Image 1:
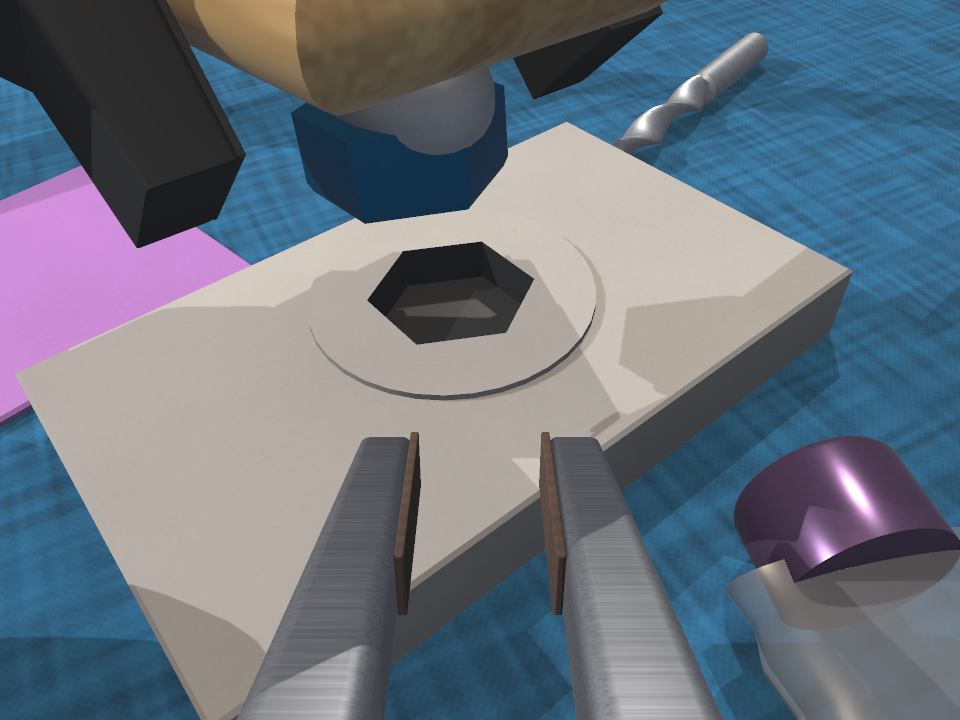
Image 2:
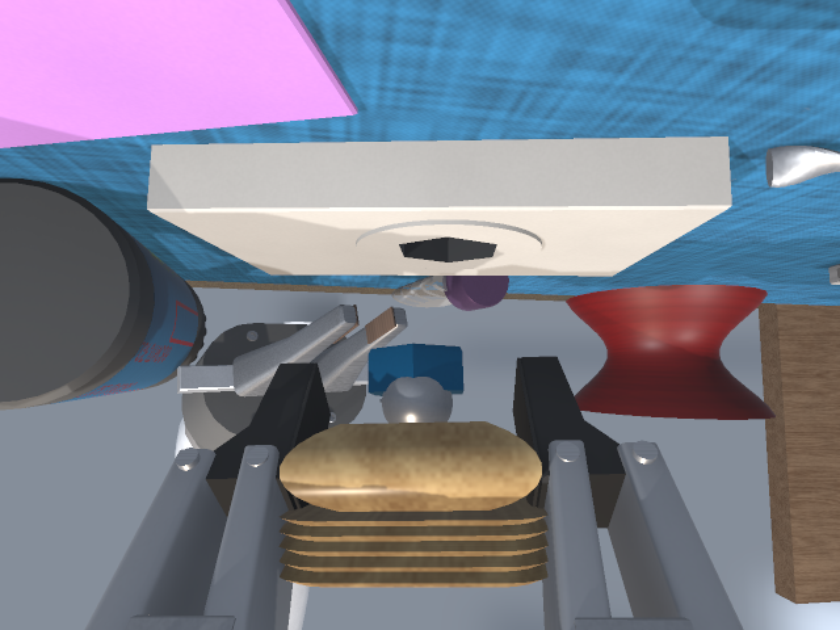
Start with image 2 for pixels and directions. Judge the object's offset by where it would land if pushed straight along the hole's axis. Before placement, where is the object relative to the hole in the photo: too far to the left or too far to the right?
It's too far to the left.

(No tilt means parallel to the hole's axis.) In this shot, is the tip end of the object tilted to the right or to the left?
It's tilted to the left.

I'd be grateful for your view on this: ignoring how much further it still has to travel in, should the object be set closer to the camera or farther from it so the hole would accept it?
closer

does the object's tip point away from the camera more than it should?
yes

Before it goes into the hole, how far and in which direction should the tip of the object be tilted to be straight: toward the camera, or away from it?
7° toward the camera
